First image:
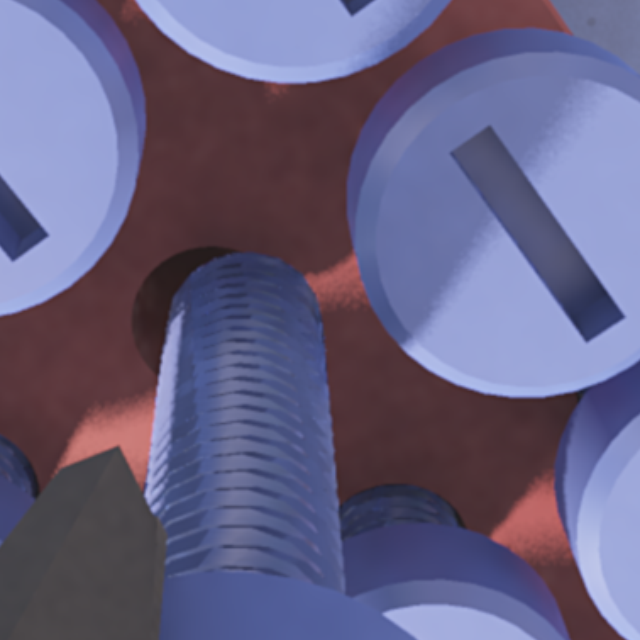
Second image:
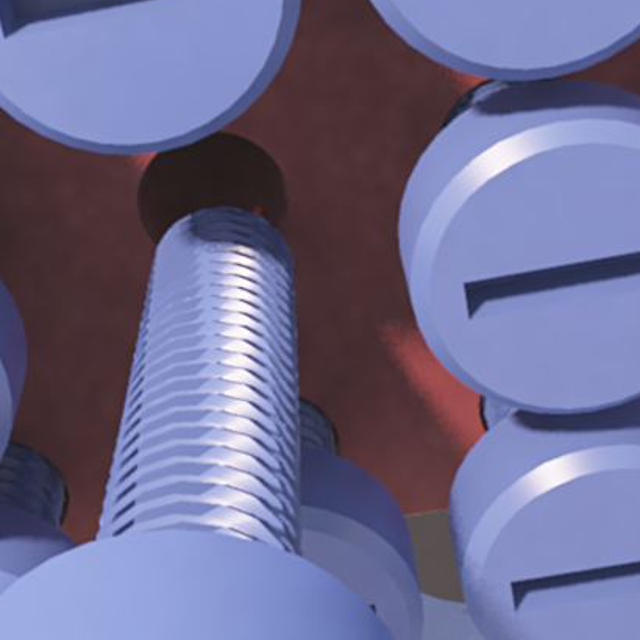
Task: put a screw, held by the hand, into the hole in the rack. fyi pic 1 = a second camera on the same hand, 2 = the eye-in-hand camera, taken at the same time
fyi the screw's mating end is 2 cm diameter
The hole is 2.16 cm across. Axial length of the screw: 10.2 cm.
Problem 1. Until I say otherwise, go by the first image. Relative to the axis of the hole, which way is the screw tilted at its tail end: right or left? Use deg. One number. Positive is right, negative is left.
-1
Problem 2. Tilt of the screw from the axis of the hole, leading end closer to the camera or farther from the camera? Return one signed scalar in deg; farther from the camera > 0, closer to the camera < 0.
-2
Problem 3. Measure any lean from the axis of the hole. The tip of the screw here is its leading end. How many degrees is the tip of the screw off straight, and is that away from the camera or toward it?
2°, toward the camera
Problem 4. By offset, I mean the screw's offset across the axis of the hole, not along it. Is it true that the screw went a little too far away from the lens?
No
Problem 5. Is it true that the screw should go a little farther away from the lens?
Yes
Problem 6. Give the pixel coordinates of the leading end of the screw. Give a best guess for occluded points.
[246, 321]
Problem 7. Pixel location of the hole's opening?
[211, 322]
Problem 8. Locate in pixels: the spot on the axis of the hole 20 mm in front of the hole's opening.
[208, 382]
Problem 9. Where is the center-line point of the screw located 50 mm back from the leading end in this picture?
[239, 529]
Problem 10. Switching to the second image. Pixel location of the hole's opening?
[212, 201]
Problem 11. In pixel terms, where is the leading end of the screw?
[223, 269]
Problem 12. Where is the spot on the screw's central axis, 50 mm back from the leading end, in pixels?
[206, 472]
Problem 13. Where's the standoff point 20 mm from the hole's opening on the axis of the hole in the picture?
[210, 265]
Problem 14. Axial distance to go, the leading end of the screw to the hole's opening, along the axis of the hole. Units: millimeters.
9.8 mm
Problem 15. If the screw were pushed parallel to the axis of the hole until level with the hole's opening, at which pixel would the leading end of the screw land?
[224, 238]
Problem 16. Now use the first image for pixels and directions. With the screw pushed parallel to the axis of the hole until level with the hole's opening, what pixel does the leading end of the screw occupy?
[245, 294]
